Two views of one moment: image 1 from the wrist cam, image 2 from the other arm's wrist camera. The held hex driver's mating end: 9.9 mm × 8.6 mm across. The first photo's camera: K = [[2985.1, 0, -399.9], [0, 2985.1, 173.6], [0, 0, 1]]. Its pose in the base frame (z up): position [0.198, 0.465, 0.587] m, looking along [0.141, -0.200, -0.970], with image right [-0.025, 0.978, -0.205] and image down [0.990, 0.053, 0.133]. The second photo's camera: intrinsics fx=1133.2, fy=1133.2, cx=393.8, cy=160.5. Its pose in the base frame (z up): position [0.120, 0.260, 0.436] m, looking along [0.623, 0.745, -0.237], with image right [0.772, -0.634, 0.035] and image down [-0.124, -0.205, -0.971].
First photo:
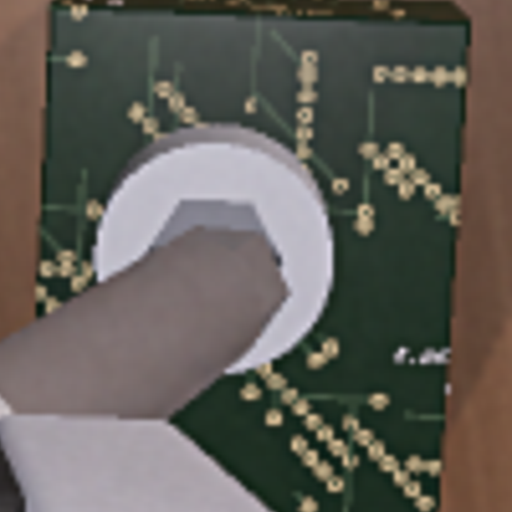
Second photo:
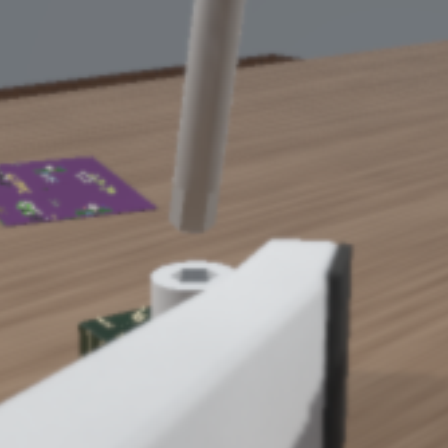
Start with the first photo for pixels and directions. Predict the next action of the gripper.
Tilt the held hex driver's tail end 13° right, pivoting on its tip. Move the held hex driver 1 mm left. Then slide it straight in.
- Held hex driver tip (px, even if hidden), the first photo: (226, 284)
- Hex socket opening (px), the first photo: (213, 259)
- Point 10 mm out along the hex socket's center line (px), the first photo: (212, 280)
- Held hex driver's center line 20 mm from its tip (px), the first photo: (159, 330)
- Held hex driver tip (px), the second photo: (191, 224)
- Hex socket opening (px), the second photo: (194, 275)
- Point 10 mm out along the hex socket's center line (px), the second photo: (194, 231)
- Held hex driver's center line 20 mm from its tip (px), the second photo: (202, 140)
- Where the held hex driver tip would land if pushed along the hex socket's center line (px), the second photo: (192, 274)
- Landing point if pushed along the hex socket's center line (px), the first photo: (226, 260)
